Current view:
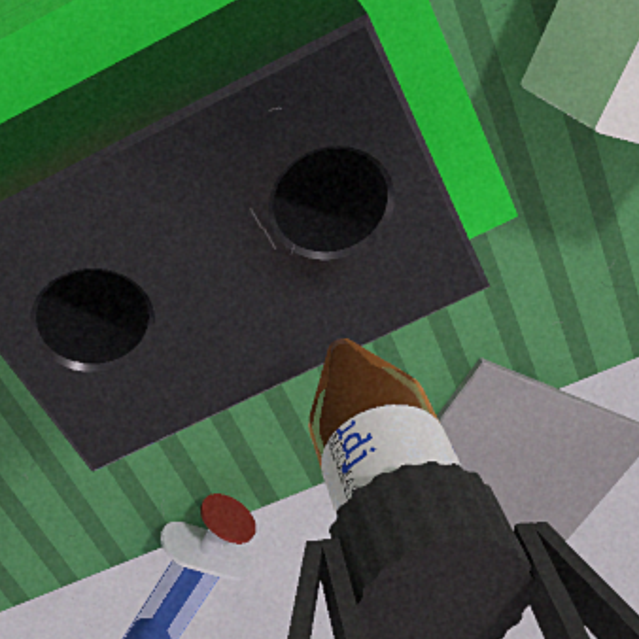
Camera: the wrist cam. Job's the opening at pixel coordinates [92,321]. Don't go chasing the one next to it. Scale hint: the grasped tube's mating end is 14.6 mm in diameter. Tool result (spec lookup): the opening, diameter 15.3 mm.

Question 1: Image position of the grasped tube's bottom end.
(341, 349)
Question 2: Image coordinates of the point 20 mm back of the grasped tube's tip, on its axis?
(384, 455)
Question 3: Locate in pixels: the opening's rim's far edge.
(103, 366)
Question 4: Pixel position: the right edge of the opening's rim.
(148, 312)
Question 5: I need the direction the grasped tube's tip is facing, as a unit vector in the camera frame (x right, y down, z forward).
[-0.15, -0.49, 0.86]
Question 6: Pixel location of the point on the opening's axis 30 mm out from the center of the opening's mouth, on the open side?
(89, 474)
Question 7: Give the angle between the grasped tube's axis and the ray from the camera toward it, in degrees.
40.0°
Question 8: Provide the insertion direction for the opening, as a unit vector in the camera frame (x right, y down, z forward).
[-0.10, -0.47, 0.87]
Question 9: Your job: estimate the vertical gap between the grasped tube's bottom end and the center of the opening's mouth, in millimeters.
8.9 mm
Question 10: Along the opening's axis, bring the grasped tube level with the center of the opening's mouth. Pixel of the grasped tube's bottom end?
(328, 311)
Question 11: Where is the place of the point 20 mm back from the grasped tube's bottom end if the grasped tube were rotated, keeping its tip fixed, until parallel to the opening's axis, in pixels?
(376, 452)
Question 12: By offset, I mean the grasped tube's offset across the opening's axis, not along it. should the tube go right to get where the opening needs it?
no
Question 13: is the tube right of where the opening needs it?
yes
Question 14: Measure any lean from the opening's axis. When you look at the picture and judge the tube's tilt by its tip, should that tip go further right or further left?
The tip should go further right.
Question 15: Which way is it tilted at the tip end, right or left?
left
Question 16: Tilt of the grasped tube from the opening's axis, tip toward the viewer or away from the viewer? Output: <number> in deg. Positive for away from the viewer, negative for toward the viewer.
-1.8
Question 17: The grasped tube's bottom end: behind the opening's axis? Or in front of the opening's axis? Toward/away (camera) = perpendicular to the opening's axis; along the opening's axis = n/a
behind
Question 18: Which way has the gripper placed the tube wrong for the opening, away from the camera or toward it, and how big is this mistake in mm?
Away from the camera, 4.8 mm.
